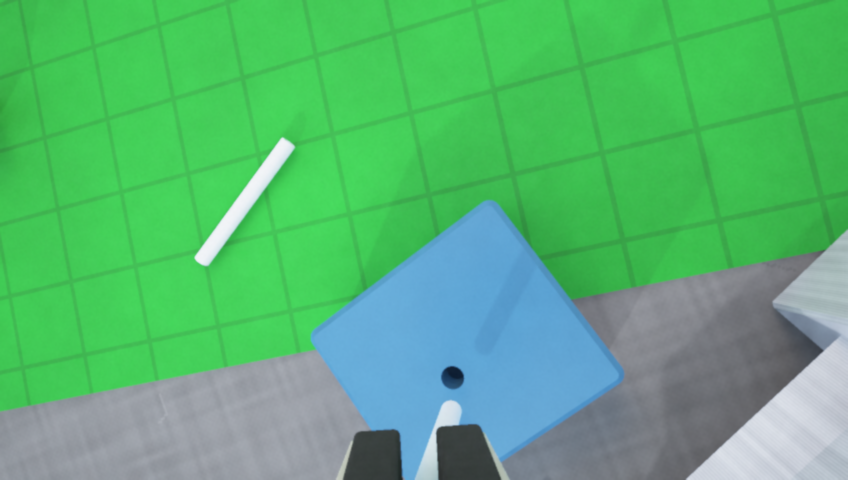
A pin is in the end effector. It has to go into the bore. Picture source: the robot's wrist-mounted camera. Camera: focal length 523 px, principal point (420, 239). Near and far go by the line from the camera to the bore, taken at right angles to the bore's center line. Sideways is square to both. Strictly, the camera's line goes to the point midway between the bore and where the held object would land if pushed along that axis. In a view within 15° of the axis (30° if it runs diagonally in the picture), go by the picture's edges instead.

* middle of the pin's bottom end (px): (451, 410)
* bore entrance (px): (452, 377)
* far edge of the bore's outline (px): (448, 388)
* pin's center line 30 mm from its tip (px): (433, 468)
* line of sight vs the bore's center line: 16°
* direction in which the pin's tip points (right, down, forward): [0.16, -0.02, 0.99]
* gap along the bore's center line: 7.0 mm
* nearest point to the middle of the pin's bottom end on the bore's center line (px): (448, 385)
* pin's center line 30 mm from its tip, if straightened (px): (430, 463)
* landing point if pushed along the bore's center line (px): (454, 402)
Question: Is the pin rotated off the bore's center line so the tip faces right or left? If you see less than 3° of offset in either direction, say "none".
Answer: none
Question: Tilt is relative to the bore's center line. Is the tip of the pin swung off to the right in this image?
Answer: No.
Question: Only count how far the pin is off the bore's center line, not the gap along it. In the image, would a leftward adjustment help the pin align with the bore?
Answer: Yes
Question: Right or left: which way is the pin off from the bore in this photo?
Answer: It's off to the right.
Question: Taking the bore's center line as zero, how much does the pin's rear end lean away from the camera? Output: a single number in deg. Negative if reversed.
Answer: 1
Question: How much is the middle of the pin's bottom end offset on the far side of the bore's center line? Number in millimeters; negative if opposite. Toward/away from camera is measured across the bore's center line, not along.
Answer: 5.2
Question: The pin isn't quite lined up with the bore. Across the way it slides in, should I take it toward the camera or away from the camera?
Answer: toward
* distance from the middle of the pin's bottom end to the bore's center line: 6.0 mm
